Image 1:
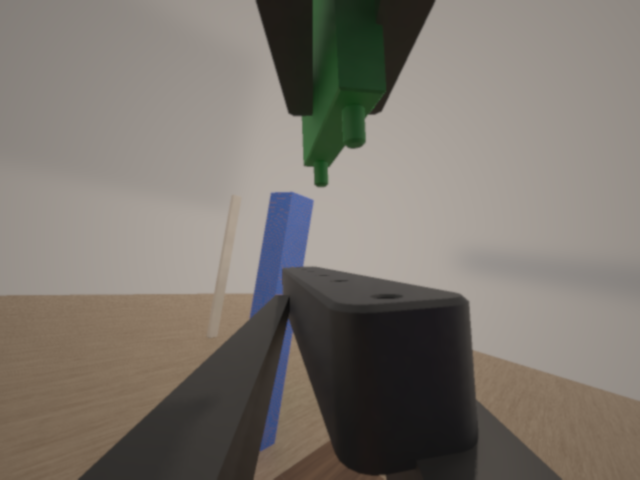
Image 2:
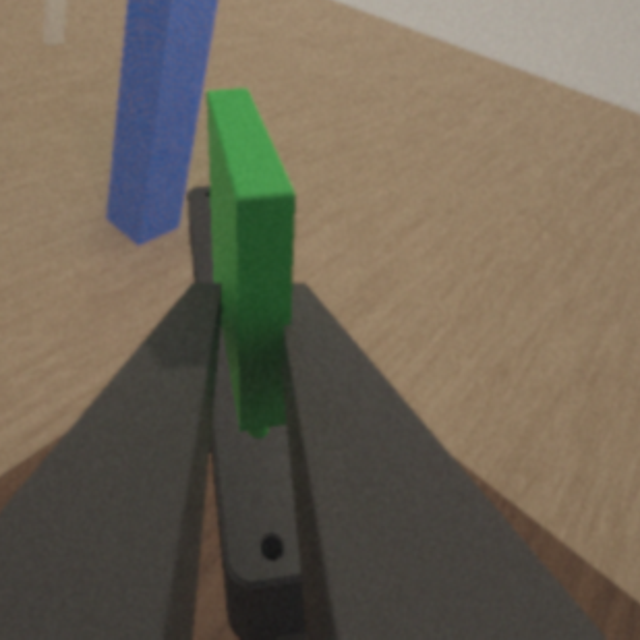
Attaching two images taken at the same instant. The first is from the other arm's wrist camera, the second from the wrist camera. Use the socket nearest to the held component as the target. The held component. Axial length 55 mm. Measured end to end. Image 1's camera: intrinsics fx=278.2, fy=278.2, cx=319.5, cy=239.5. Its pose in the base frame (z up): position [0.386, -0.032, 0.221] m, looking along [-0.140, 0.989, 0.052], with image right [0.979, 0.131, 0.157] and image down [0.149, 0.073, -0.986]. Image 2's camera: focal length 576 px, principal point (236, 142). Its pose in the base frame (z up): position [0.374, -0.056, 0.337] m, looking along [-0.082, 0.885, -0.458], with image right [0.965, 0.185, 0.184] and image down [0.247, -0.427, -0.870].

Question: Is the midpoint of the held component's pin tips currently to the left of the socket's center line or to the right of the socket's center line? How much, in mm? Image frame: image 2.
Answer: left, 3.0 mm
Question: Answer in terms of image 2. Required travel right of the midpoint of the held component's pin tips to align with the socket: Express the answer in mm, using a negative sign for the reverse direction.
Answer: 3.0
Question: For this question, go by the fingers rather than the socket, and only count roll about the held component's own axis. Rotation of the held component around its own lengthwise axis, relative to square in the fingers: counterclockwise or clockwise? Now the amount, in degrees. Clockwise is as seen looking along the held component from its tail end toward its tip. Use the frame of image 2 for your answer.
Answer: counterclockwise, 9°
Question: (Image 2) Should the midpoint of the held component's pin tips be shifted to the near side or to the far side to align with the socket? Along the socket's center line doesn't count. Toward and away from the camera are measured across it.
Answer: near side
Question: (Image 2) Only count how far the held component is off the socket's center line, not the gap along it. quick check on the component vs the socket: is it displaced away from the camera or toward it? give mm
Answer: away from the camera, 5.9 mm
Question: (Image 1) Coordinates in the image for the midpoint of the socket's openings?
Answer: (356, 286)
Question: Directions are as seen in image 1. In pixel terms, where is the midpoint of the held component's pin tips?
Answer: (334, 170)
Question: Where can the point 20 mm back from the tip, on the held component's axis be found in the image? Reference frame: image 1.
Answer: (330, 88)
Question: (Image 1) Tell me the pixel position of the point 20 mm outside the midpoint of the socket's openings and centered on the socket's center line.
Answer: (352, 192)
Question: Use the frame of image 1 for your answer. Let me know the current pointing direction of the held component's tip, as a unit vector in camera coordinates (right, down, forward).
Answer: [0.04, 1.00, -0.06]
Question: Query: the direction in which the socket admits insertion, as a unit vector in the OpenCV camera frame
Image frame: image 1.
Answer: [0.04, 1.00, -0.06]
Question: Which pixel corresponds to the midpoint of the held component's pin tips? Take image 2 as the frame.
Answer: (245, 367)
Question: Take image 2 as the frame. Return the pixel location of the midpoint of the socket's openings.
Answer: (259, 475)
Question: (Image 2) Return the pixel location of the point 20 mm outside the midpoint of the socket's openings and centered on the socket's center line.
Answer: (259, 414)
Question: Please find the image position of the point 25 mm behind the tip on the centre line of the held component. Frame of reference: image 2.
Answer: (244, 274)
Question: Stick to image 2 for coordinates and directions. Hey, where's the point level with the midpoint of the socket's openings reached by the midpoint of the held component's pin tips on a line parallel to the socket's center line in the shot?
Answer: (246, 450)
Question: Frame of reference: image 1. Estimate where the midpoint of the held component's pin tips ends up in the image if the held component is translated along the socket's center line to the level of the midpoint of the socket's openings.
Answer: (339, 284)
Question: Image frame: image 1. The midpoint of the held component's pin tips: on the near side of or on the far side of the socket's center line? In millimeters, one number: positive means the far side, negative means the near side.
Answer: 5.5
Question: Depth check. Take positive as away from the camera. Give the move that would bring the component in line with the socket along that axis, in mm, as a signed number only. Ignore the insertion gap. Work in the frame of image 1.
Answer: -5.5
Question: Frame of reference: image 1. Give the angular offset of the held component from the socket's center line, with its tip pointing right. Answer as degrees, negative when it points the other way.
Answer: 0
